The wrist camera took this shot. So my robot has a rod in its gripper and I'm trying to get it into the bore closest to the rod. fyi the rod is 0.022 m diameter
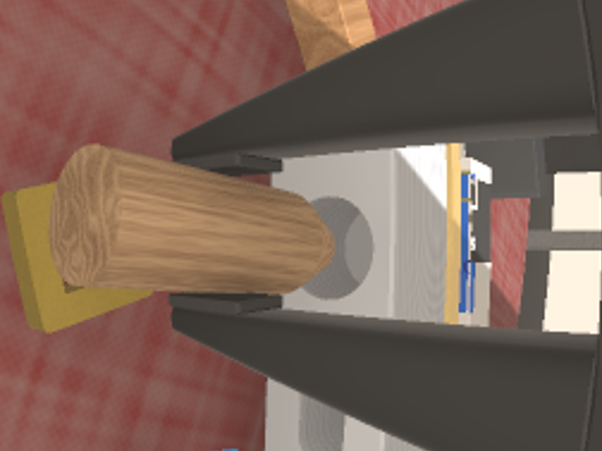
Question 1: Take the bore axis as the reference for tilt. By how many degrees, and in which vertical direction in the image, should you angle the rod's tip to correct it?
4° up
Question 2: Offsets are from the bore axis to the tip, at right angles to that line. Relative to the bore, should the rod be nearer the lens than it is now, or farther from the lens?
Farther
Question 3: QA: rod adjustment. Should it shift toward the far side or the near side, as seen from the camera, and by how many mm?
Far side, 2 mm
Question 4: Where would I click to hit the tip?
(315, 247)
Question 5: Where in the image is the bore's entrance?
(327, 248)
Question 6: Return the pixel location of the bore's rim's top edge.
(328, 196)
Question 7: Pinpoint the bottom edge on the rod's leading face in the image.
(314, 271)
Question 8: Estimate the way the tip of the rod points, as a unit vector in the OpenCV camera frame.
[0.70, 0.10, 0.70]
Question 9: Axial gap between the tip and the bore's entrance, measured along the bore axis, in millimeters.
8 mm
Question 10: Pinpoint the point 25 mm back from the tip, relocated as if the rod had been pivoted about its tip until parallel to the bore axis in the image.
(242, 246)
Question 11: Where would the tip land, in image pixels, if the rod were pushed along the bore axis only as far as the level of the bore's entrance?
(333, 248)
